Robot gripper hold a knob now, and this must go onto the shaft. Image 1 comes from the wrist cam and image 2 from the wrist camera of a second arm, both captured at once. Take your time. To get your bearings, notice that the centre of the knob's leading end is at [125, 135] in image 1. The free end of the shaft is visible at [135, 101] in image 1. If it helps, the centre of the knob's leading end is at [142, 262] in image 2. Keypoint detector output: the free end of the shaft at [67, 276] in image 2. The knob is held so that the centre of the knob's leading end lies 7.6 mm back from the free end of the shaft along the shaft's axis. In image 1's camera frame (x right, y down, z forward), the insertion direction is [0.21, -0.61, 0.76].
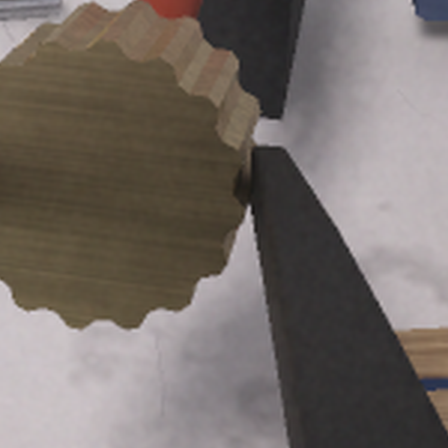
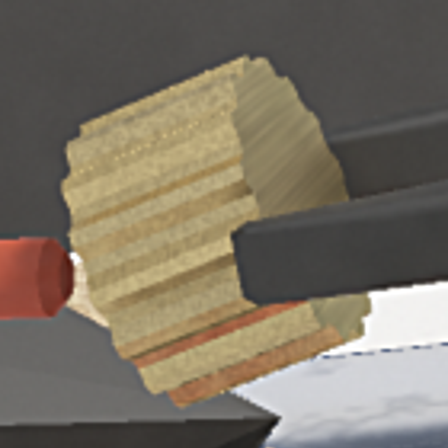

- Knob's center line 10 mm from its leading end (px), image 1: [106, 164]
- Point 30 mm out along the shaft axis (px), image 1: [73, 284]
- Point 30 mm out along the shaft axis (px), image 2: [369, 264]
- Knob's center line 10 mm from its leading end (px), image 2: [234, 225]
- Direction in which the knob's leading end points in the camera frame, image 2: [-0.91, 0.39, 0.16]
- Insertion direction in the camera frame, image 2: [-0.99, 0.06, 0.14]
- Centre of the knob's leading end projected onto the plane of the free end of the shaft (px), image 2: [67, 265]
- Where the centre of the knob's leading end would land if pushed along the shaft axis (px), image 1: [138, 94]

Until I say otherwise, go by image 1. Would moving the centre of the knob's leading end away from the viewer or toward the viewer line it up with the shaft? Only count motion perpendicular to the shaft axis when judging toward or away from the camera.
Away

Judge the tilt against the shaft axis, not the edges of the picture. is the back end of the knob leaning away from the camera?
no

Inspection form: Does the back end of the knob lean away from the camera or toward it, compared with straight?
The back end leans 19° toward the camera.

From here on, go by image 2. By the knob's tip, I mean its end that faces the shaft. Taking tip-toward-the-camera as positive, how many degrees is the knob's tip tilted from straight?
-5 degrees

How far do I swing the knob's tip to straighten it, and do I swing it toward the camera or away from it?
5°, toward the camera
